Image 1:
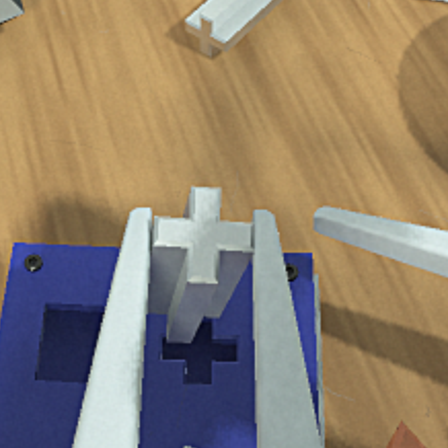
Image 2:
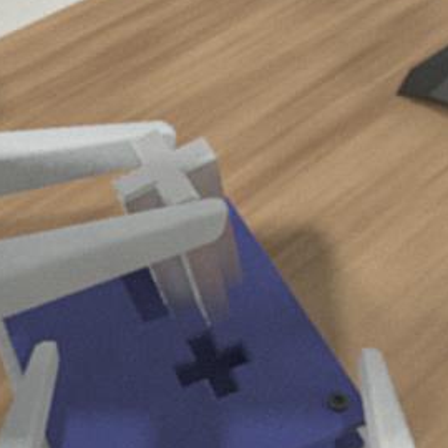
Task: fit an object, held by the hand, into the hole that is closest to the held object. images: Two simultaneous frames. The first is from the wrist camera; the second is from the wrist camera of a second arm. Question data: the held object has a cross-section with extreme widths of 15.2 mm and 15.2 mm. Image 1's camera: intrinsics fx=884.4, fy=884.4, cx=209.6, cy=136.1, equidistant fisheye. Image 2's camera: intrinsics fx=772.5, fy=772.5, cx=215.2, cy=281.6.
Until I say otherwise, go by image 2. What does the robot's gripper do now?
Swing the object's tail end 9° to the right and 12° away from the viewer, pivoting on its lower end. Shift the object 2.0 mm to the right and 3.4 mm toward the viewer. Then guide it straight in.
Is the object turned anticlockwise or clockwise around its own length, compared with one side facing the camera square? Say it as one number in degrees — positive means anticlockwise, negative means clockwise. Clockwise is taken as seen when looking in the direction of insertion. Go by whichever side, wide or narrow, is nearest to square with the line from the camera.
10
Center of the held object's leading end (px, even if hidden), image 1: (179,304)
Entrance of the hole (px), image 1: (199,348)
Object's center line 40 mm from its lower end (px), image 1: (204,233)
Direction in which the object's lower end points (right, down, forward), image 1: [-0.12, 0.44, 0.89]
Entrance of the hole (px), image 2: (212,363)
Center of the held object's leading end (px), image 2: (203,291)
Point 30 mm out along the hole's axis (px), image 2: (215,270)
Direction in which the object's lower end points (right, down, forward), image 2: [0.13, 0.46, 0.88]
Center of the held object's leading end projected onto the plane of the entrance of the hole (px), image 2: (203,349)
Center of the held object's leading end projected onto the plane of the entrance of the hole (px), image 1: (180,348)
